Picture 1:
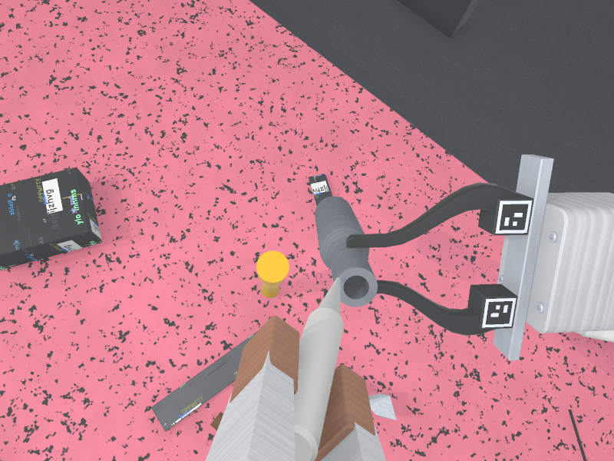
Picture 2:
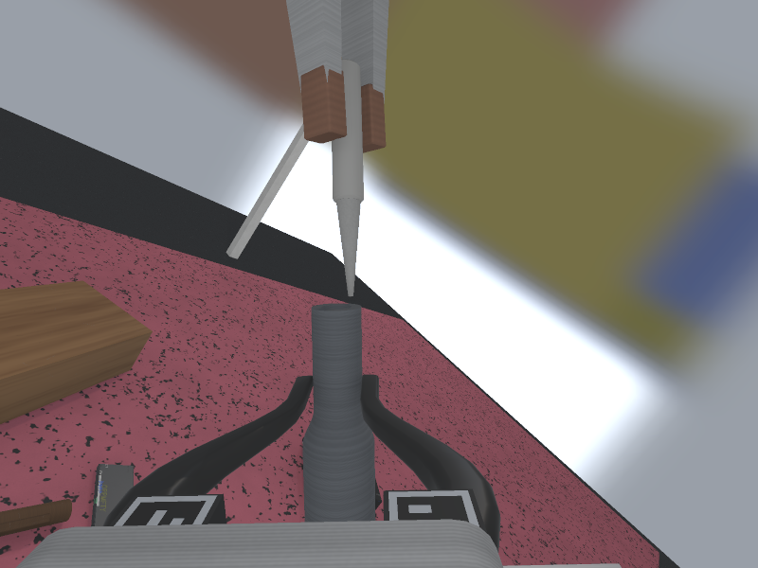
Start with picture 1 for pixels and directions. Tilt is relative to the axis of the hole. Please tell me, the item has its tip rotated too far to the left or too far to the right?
Too far to the right.
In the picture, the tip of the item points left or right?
right
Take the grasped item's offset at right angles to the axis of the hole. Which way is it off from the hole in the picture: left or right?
Left
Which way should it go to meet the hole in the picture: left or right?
Right
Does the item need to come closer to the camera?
No.
